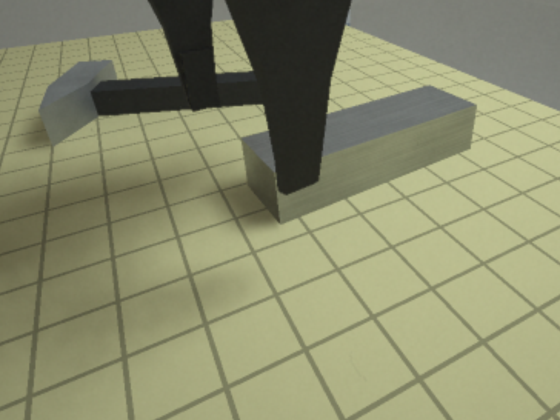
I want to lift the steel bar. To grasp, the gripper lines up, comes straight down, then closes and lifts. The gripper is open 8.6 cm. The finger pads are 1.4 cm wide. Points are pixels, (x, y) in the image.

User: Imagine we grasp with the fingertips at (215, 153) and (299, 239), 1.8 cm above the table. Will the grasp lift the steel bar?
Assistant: No
